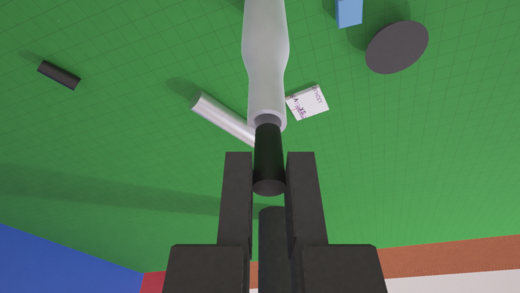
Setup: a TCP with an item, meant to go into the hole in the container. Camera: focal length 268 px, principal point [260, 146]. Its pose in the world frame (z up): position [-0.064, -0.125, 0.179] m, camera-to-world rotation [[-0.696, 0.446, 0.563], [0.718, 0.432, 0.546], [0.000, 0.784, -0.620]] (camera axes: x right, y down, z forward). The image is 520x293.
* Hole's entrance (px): [266, 123]
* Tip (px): [267, 131]
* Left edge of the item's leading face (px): [255, 132]
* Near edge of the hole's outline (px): [266, 113]
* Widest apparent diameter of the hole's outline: 29 px
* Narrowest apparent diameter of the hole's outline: 20 px
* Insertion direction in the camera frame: [0.00, -0.78, 0.62]
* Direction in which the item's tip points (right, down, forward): [0.00, -0.78, 0.62]
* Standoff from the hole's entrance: 0.004 m
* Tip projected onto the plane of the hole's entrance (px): [267, 125]
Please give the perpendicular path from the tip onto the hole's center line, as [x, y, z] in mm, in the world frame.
[-0.5, -1.1, 0.0]
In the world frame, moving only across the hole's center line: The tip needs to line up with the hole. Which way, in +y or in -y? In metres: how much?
0.001 m -y
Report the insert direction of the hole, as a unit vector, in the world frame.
[0.00, 0.00, -1.00]
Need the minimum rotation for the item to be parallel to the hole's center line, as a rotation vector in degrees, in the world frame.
[0, 0, 0]
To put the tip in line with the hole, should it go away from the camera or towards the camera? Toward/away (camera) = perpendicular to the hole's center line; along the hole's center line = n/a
Towards
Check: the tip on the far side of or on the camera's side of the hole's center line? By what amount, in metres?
0.001 m to the far side
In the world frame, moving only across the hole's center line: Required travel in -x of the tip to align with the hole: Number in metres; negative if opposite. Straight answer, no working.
+0.001
